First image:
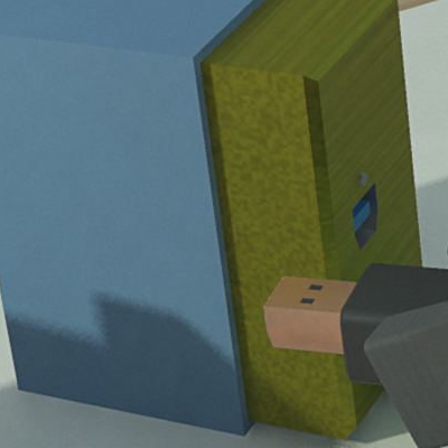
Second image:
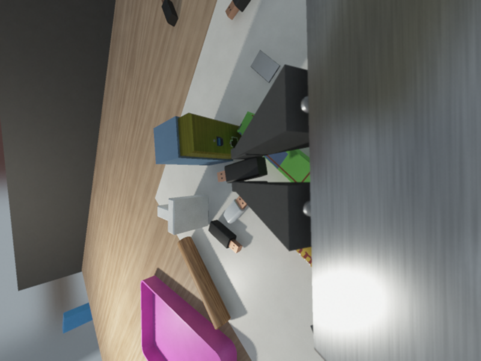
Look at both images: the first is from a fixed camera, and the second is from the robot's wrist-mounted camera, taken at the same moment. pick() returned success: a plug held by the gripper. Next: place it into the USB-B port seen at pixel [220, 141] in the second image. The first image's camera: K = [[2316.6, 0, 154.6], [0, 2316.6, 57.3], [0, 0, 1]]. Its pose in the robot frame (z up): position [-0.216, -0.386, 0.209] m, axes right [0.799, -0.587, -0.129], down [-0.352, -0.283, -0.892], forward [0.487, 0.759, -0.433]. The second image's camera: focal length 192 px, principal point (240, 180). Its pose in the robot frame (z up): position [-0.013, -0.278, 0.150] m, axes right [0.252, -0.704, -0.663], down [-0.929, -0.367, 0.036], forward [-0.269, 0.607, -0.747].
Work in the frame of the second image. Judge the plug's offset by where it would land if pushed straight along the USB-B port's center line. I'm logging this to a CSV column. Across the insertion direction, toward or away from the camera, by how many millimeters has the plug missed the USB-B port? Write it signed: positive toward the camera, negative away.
9.1

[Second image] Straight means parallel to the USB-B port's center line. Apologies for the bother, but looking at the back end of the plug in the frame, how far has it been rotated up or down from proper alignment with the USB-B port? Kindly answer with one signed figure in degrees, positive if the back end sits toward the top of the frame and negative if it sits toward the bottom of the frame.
+6°
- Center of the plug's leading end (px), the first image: (275, 313)
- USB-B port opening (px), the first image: (366, 218)
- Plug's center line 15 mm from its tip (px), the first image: (379, 323)
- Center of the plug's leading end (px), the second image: (220, 177)
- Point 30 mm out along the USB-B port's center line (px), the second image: (245, 133)
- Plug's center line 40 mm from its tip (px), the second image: (256, 167)
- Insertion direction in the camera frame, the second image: [-0.74, 0.07, 0.66]
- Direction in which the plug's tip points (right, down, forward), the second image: [-0.72, 0.17, 0.67]
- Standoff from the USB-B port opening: 0.6 mm
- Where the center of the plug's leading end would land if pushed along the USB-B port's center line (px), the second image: (220, 177)
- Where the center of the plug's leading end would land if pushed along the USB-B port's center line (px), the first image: (271, 312)

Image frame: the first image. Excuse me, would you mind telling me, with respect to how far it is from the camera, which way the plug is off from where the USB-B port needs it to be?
Too near the camera
